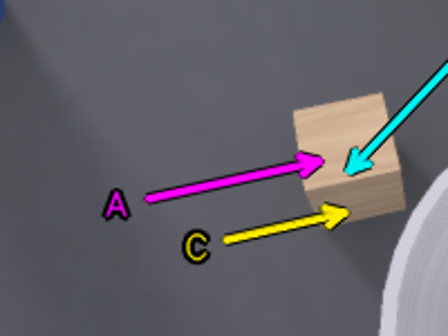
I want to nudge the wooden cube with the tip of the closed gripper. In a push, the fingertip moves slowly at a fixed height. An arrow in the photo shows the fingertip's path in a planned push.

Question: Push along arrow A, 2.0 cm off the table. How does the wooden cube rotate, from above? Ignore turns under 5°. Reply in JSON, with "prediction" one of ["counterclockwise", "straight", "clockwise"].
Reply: {"prediction": "straight"}

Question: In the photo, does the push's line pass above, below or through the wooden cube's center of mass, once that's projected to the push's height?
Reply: Through it

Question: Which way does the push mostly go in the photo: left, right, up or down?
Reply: right
